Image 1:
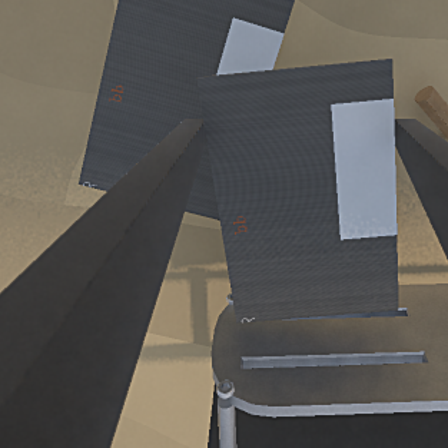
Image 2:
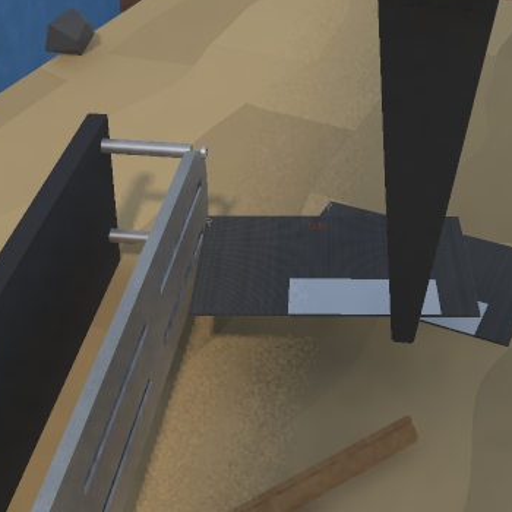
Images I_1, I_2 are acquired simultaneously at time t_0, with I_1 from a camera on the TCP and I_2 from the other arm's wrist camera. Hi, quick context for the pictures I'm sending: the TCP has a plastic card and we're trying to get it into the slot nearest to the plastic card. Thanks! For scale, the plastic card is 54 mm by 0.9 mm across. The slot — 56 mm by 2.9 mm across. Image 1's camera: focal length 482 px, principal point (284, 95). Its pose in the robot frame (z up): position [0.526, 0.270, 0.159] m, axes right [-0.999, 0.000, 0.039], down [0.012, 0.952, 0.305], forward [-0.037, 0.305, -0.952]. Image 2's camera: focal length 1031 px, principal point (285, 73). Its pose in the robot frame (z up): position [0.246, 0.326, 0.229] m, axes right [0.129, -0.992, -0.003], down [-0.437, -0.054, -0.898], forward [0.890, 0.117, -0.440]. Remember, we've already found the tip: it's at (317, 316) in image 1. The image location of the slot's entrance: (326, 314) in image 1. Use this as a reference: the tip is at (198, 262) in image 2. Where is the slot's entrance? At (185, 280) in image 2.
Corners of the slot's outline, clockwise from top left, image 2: (202, 226), (203, 233), (165, 343), (164, 335)
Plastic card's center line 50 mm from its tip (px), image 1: (304, 183)
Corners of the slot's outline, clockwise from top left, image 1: (245, 313), (406, 308), (408, 314), (245, 319)
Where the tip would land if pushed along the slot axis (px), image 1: (317, 324)
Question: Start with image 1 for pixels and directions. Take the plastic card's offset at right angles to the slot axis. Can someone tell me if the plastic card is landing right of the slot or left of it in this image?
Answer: It's landing left of it.
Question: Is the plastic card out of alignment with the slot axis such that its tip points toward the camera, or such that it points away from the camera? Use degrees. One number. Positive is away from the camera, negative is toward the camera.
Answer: 2
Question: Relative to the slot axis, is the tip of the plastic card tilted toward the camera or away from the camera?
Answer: Away
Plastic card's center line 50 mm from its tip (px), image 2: (355, 262)
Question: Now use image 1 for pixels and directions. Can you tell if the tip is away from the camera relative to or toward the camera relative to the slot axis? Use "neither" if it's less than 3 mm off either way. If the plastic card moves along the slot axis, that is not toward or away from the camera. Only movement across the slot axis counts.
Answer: Toward
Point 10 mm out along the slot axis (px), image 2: (216, 283)
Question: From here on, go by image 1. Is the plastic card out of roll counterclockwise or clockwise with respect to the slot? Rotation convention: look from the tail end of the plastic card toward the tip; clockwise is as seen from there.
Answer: Clockwise
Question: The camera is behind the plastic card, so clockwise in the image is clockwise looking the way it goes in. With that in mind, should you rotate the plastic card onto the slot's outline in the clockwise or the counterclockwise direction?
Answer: Rotate it in the counterclockwise direction.
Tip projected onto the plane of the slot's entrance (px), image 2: (187, 261)
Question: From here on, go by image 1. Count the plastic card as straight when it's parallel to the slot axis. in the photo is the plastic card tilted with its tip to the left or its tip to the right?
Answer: right
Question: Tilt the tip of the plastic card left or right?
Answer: Left
